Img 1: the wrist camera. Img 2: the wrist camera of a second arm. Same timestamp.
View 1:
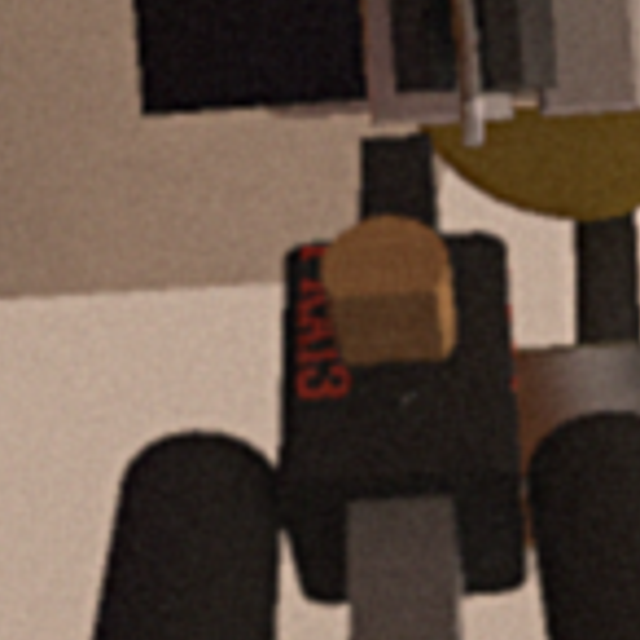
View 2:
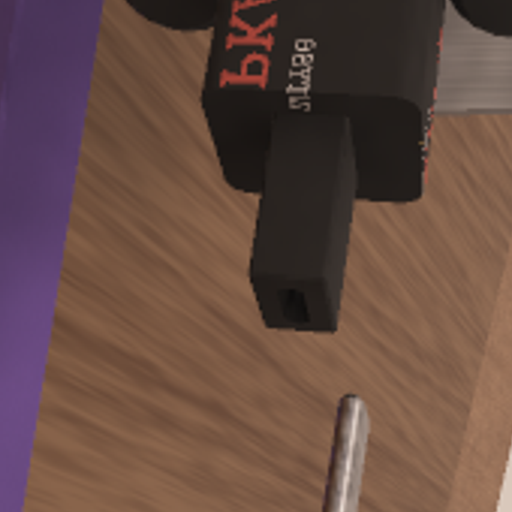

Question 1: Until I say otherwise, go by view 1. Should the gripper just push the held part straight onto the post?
Not yet. Shift the held part 7.3 mm to the right and 3.9 mm away from the viewer. Then push it straight on.
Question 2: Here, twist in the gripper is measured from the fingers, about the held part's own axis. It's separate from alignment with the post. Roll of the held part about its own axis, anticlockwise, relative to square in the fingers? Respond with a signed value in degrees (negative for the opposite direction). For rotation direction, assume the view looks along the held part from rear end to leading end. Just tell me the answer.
4
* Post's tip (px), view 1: x=471, y=124
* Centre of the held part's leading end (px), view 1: x=400, y=177
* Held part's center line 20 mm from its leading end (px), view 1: x=403, y=347
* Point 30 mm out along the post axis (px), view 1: x=492, y=371
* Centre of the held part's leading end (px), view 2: x=293, y=306
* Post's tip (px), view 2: x=355, y=406
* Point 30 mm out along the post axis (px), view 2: x=403, y=86
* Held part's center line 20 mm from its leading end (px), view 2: x=322, y=107
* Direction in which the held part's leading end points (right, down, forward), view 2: [-0.16, 0.95, -0.27]
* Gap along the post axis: 9.8 mm
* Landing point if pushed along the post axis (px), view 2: x=276, y=411
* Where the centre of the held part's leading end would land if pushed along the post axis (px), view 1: x=397, y=102
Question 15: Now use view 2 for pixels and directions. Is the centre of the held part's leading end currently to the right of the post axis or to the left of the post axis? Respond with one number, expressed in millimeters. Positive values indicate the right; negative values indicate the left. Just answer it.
-6.6
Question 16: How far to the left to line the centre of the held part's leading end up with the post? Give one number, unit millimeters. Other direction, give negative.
-6.6
